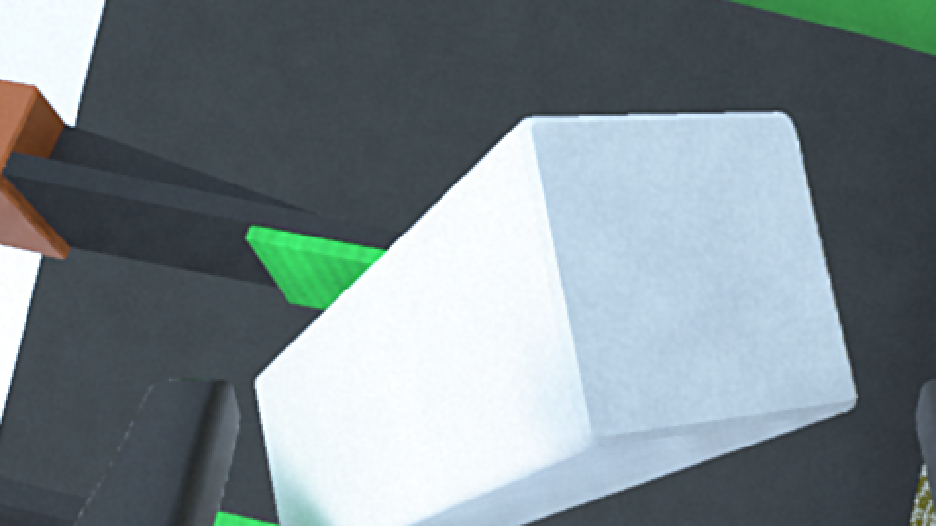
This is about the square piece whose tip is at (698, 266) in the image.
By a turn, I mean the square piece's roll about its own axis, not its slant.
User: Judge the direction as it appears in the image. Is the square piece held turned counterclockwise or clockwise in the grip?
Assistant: counterclockwise
